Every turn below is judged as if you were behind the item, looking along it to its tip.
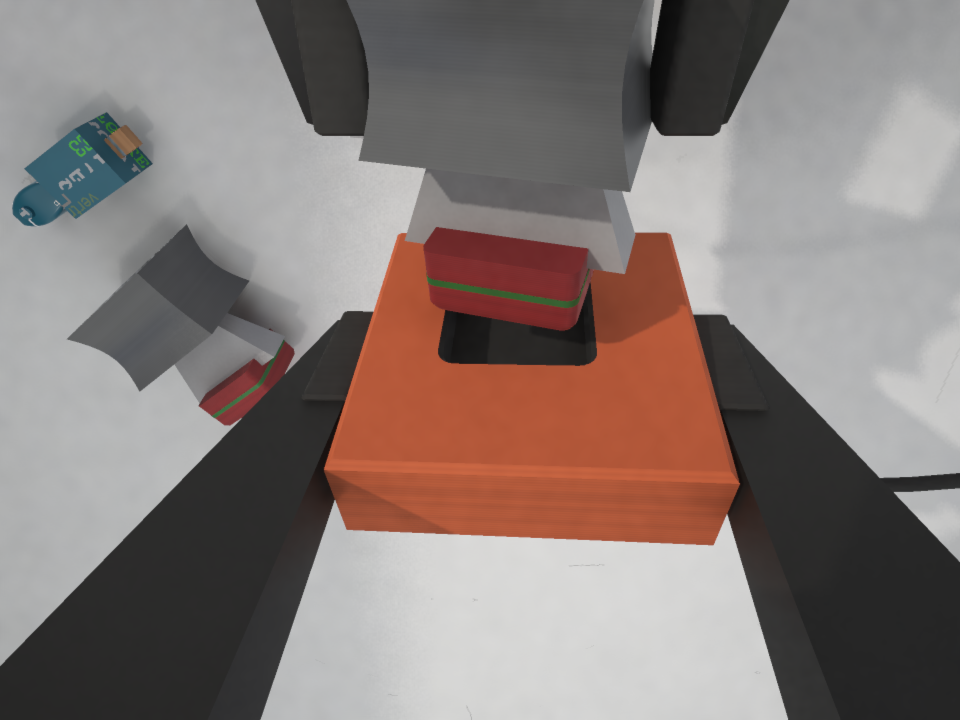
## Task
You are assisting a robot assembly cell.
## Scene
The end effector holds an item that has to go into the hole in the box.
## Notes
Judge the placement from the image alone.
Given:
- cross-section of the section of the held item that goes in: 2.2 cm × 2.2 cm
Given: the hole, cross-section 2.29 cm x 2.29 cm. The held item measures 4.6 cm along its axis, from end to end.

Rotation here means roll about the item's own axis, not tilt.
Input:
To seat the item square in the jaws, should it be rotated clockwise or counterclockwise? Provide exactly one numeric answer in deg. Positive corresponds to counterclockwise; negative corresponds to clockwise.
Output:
18
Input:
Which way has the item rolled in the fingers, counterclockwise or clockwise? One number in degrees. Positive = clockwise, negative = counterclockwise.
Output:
18
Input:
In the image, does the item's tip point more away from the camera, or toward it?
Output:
away
